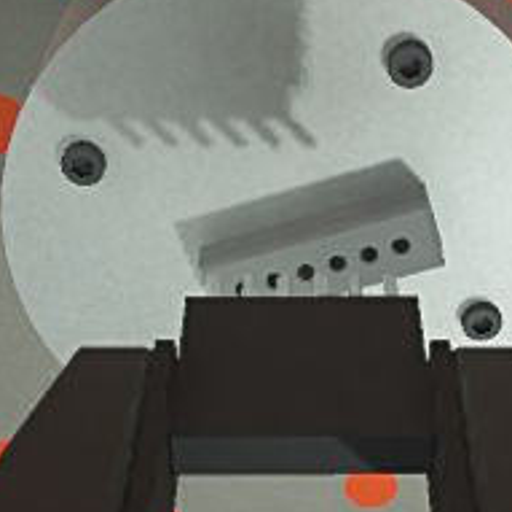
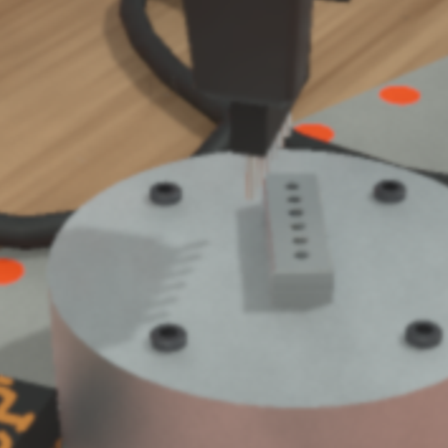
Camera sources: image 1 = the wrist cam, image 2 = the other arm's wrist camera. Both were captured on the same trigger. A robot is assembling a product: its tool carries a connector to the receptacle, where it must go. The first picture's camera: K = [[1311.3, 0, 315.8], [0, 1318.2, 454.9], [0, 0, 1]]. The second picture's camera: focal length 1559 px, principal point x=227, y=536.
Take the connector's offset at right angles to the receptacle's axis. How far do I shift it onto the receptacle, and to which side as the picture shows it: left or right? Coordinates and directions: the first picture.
2.0 mm to the right

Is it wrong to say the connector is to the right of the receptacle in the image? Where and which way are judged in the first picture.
Yes

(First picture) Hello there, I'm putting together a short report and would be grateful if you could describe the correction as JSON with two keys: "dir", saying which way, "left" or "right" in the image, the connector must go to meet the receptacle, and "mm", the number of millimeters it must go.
{"dir": "right", "mm": 2.0}

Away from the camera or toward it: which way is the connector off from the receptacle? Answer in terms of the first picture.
toward

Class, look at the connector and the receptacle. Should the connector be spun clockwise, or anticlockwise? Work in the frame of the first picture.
anticlockwise

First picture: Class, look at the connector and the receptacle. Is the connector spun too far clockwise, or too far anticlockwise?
clockwise

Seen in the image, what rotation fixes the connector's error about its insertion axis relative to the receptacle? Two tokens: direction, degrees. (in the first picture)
anticlockwise 18
